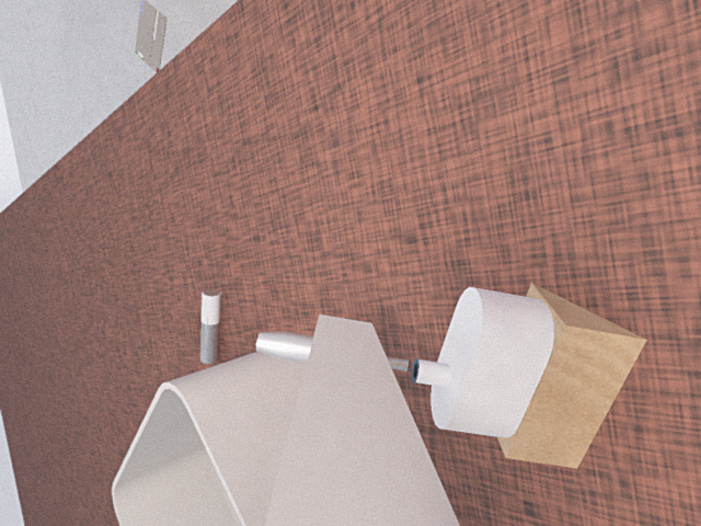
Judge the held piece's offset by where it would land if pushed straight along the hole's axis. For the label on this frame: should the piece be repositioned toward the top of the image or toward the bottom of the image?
Bottom
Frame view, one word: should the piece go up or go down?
down
